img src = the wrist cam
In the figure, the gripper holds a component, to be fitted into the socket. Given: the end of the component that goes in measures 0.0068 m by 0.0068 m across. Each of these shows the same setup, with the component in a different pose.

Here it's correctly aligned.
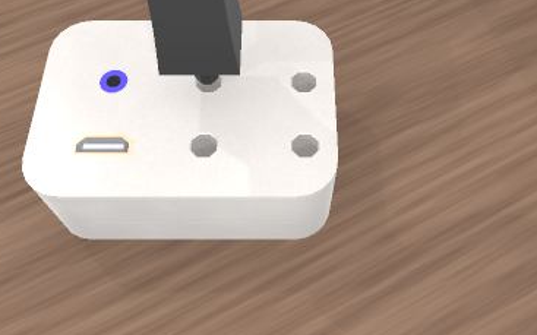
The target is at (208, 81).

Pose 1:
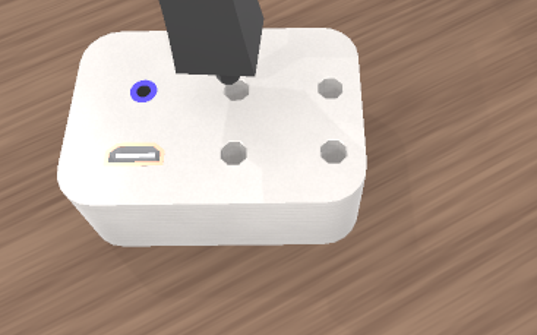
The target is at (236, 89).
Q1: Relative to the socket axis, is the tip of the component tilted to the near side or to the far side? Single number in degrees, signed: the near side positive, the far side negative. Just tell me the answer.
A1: 0.6

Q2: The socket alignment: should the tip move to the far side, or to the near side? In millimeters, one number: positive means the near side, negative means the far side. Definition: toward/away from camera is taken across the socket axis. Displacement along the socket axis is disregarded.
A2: 0.8

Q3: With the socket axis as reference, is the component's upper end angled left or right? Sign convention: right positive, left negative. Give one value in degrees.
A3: -2.6

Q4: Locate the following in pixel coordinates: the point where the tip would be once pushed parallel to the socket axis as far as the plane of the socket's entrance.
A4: (231, 88)

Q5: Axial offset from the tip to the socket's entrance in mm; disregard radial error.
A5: 5.6 mm

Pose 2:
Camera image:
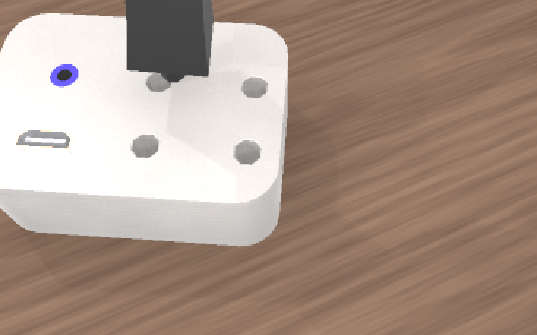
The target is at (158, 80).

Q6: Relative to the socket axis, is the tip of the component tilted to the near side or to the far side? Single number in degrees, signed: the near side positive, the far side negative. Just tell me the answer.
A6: -2.6

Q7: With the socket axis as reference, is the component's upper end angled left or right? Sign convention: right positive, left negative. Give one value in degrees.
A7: 6.8

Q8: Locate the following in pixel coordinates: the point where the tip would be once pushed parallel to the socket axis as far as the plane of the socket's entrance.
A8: (173, 77)

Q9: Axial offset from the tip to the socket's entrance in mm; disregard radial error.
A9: 0.8 mm

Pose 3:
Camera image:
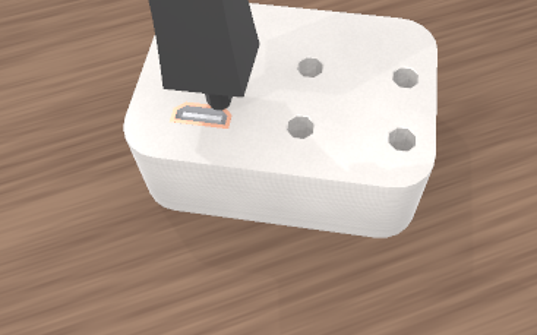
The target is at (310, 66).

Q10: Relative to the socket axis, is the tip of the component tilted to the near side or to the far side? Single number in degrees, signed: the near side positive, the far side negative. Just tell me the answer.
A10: 6.2

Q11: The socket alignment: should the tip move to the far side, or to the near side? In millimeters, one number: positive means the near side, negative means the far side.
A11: -11.9

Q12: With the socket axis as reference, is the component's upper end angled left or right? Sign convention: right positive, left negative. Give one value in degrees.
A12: -1.7

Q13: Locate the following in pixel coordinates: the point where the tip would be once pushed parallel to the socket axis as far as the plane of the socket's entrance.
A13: (220, 105)

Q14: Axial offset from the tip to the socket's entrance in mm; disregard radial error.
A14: 0.9 mm

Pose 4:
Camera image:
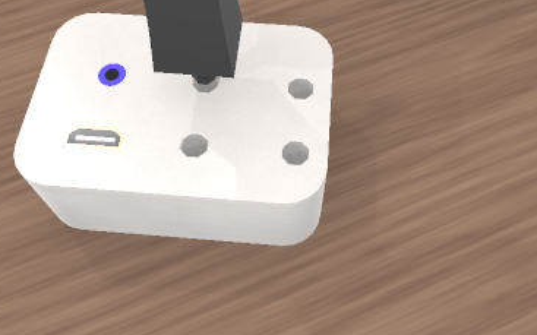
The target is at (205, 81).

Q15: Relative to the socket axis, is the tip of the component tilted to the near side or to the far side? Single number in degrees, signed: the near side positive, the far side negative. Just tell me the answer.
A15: -0.1

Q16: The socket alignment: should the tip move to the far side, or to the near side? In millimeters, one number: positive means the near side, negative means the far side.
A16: 0.1

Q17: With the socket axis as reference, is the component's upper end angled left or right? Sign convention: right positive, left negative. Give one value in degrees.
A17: 0.4

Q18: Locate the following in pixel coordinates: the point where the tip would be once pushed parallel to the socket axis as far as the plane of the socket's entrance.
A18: (205, 80)

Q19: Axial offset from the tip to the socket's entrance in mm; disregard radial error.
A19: 1.8 mm

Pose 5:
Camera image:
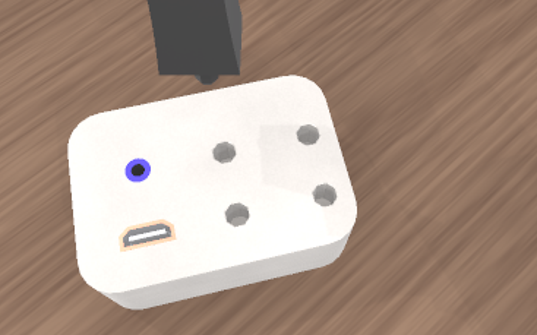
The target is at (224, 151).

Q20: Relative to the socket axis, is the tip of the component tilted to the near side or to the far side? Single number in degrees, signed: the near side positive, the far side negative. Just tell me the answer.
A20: 5.1

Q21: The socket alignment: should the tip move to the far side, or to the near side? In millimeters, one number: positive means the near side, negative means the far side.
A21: 12.7

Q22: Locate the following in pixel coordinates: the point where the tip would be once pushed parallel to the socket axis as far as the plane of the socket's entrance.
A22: (216, 117)

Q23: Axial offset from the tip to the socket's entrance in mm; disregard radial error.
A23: 26.7 mm

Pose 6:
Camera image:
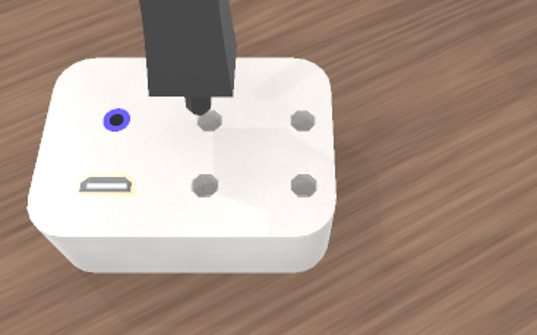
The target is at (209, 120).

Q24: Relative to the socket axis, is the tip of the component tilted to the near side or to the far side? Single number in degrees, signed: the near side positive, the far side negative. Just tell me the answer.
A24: 9.9

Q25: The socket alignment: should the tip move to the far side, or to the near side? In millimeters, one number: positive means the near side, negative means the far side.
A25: -2.9

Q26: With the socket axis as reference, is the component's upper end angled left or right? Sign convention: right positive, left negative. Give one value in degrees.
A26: 3.6

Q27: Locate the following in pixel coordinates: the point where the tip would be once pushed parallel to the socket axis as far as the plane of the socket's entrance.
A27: (204, 129)

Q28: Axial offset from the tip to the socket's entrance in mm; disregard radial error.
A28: 11.9 mm

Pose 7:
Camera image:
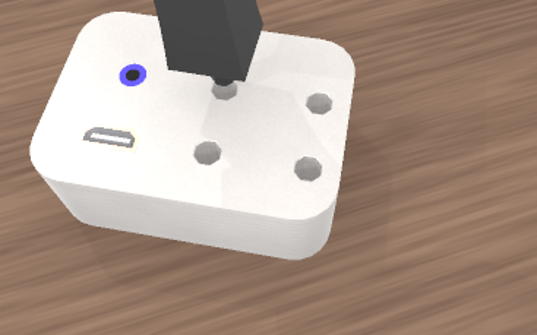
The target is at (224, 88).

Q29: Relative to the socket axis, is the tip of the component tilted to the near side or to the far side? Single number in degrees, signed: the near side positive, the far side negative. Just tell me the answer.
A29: 1.2

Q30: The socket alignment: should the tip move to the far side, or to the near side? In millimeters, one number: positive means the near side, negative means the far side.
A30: 1.7

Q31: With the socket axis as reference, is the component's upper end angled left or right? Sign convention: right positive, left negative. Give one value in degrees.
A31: -3.4

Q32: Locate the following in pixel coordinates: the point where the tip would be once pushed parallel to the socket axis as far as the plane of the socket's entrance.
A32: (225, 83)

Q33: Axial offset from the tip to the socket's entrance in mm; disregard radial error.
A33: 2.5 mm
